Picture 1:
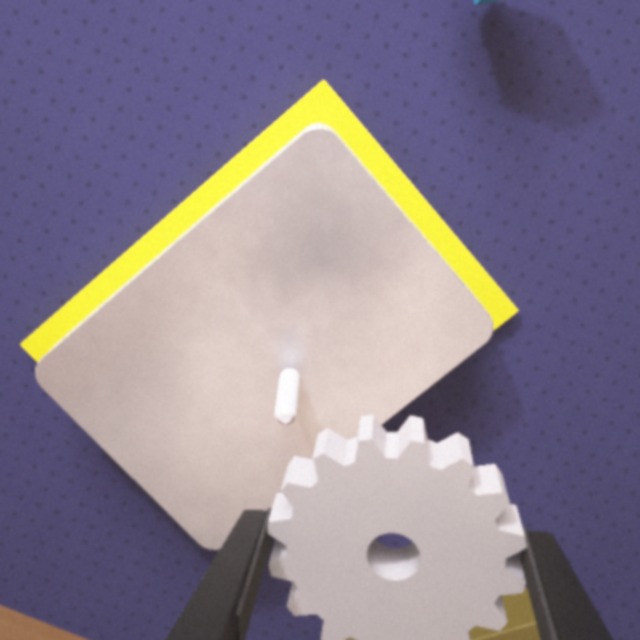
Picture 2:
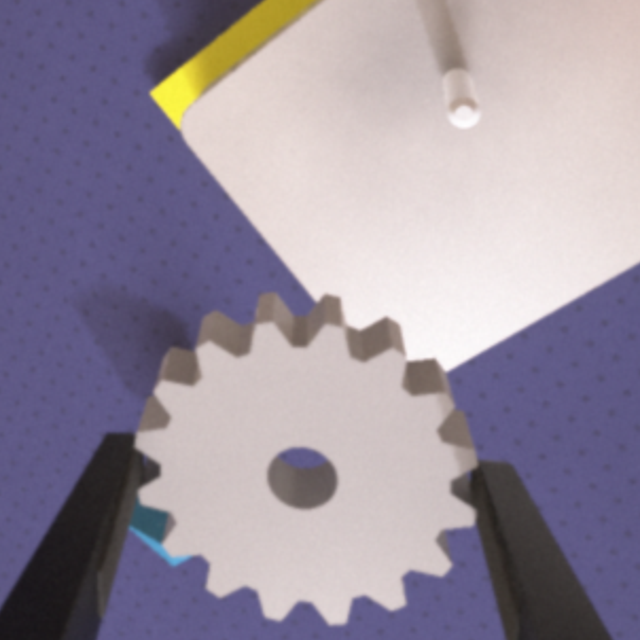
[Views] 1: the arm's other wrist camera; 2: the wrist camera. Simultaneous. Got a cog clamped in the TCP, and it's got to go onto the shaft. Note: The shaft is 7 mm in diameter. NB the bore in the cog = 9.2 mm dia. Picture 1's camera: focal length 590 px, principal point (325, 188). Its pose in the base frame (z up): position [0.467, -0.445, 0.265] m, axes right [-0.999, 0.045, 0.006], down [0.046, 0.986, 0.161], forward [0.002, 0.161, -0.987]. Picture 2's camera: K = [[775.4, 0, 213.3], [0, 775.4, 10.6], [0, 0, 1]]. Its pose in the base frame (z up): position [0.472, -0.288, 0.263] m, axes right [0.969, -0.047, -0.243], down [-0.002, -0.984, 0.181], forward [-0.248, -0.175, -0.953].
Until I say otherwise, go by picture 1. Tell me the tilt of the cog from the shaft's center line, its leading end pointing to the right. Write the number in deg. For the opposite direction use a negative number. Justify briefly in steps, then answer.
Leading end at (393, 525)
10 mm back along its center line: (393, 569)
If it were straight, that would be at (401, 569)
The difference has a component of 7.5 px to the left
At about 5.98 px/mm, that's 7.5 / 5.98 = 1.3 mm
Its back end leans asin(1.3 / 10) = 7° that way, so its leading end points to the right
Answer: 7
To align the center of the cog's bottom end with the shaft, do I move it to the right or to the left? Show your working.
Leading end at (393, 525), shaft at (285, 417)
Gap along the axis ≈ 77.7 mm
Pushed straight on, it lands at (364, 346)
Its miss has a component of 79.3 px to the right
Scale that way ≈ 3.15 px/mm
Offset = 79.3 / 3.15 = 25.2 mm
Answer: left
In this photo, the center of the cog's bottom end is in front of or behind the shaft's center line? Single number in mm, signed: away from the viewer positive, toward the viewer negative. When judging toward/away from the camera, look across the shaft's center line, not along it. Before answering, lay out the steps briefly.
Picture 1: leading end at (393, 525), shaft at (285, 417)
Picture 2: leading end at (302, 438), shaft at (464, 114)
Let g be the gap along the axis, d the offset away from picture 1's camera, and s the offset to the right in picture 1
s ≈ 25.1 mm
In picture 1 it looks 16.5 mm out along the axis: 0.51 g + 0.85 d - 0.1 s = 16.5
In picture 2 it looks 40.6 mm out along the axis: 0.31 g - 0.92 d - 0.22 s = 40.6
Solving: g = 77.4 mm, d = -24.1 mm
Answer: -24.1
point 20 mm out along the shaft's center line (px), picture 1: (281, 455)
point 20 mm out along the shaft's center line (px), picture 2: (470, 145)
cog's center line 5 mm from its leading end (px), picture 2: (302, 465)
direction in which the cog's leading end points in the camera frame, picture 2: [0.12, -0.17, 0.98]
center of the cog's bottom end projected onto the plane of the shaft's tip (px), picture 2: (347, 204)
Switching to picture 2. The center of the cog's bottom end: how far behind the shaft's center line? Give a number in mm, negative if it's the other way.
23.8
